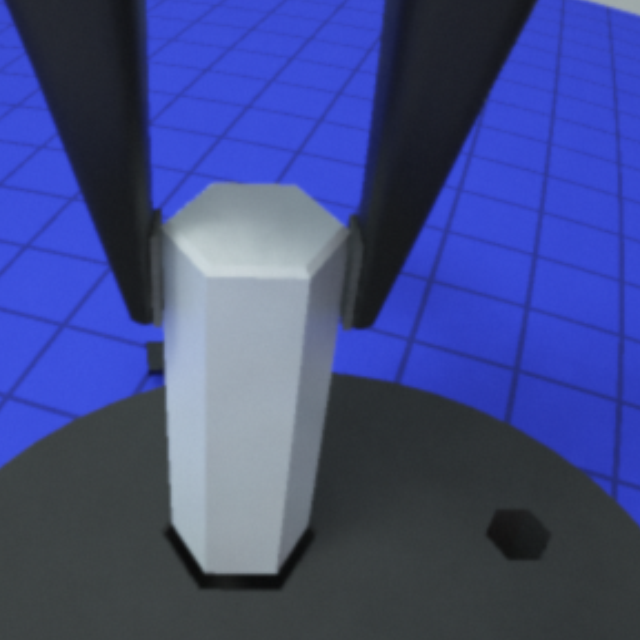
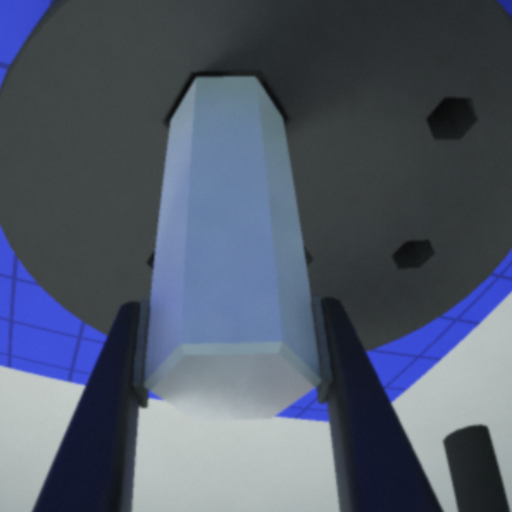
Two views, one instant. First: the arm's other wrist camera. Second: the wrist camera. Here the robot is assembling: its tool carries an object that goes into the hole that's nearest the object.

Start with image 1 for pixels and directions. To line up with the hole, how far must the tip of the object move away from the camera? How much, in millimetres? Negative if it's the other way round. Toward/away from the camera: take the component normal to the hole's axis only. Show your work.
Image 1: tip at (240, 527), hole at (240, 532)
Image 2: tip at (226, 116), hole at (226, 120)
Let g be the gap along the axis, d the offset away from image 1's camera, and s the offset to the right in image 1
s ≈ -0.1 mm
In image 1 it looks 1.1 mm out along the axis: 0.59 g + 0.81 d = 1.1
In image 2 it looks -0.9 mm out along the axis: 0.55 g - 0.83 d + 0.04 s = -0.9
Solving: g = 0.2 mm, d = 1.2 mm
So: -1.2

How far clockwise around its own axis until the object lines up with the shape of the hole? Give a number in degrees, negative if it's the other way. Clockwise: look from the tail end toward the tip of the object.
0
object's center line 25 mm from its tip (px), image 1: (244, 453)
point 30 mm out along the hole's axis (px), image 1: (245, 441)
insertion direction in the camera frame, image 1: [-0.02, 0.66, 0.75]
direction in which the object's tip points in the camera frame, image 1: [-0.02, 0.65, 0.76]
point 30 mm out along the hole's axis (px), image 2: (228, 193)
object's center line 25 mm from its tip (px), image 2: (227, 176)
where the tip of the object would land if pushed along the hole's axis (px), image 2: (226, 116)
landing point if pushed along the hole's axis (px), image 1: (240, 528)
